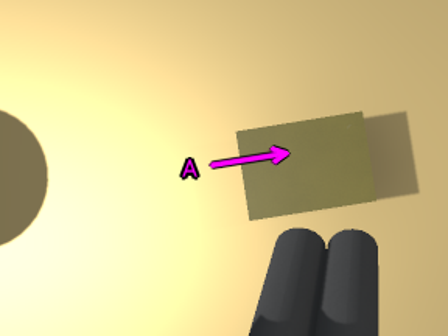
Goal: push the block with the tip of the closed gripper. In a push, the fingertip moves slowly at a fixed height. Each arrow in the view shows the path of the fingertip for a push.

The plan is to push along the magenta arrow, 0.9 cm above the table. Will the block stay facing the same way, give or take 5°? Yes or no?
No
